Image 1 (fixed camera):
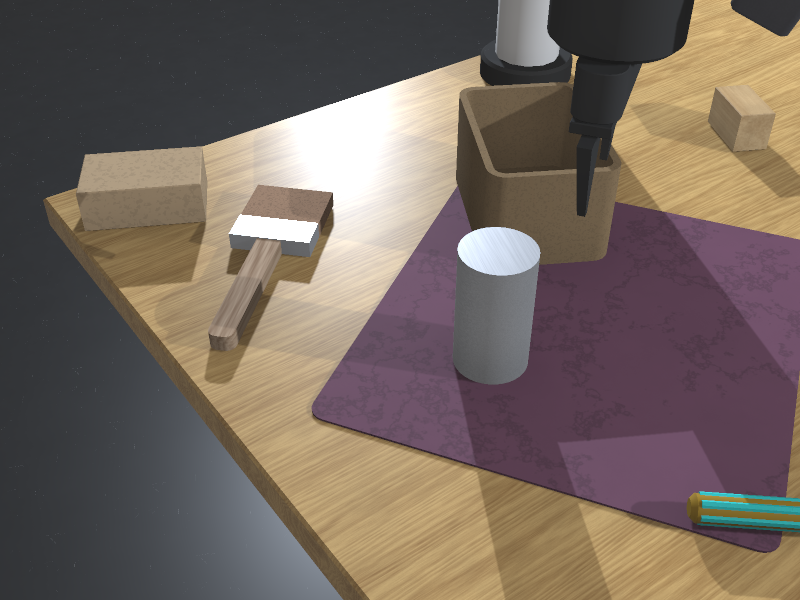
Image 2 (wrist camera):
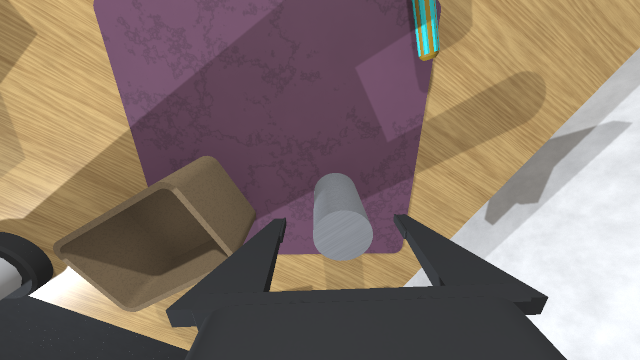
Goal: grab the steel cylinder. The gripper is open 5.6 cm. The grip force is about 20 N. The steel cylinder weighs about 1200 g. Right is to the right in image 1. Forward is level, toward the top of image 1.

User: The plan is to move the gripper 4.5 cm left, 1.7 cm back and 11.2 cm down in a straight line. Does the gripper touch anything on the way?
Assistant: Yes.
